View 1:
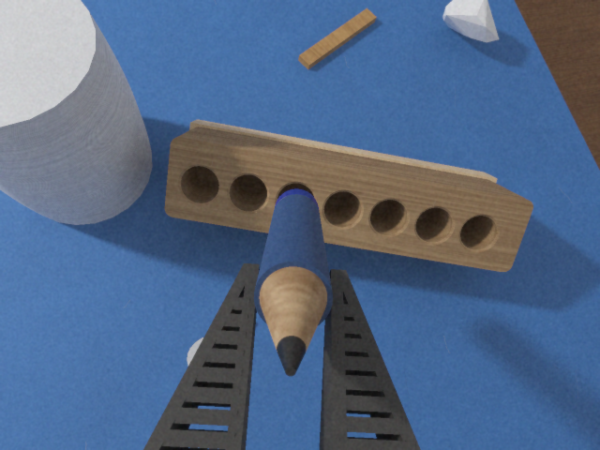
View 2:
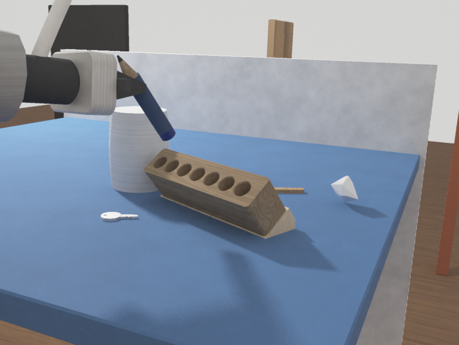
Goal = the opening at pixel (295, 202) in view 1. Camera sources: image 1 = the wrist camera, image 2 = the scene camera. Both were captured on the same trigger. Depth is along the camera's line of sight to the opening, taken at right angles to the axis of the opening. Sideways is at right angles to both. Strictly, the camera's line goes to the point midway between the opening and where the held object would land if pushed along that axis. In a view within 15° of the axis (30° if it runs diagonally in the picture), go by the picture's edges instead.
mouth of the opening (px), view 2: (184, 169)
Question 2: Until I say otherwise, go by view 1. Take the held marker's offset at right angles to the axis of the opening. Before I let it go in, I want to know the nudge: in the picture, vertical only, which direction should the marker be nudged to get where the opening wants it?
Down
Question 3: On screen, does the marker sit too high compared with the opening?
Yes
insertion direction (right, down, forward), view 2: [0.42, 0.68, 0.60]
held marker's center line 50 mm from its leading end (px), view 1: (295, 250)
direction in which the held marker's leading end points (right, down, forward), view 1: [0.00, -0.28, 0.96]
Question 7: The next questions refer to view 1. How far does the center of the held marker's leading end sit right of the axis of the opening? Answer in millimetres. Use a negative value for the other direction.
-0.2
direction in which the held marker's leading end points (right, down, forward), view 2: [0.42, 0.71, 0.56]
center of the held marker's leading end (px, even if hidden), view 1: (296, 210)
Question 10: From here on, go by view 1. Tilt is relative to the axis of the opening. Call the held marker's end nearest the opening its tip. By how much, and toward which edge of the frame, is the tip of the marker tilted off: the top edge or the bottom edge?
2° toward the bottom edge
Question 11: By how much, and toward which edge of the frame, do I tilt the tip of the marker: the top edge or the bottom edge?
2° toward the top edge
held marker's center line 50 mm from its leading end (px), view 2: (147, 102)
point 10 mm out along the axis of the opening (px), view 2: (180, 164)
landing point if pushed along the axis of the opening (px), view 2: (187, 164)
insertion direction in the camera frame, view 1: [-0.02, -0.32, 0.95]
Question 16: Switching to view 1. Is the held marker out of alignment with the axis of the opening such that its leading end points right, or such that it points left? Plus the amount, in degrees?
right, 1°
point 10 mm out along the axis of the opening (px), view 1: (296, 207)
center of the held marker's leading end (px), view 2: (169, 136)
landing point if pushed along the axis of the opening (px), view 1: (295, 184)
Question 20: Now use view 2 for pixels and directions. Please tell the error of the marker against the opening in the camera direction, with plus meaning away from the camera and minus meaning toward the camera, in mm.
+5.5 mm
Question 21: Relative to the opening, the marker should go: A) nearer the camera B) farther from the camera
A
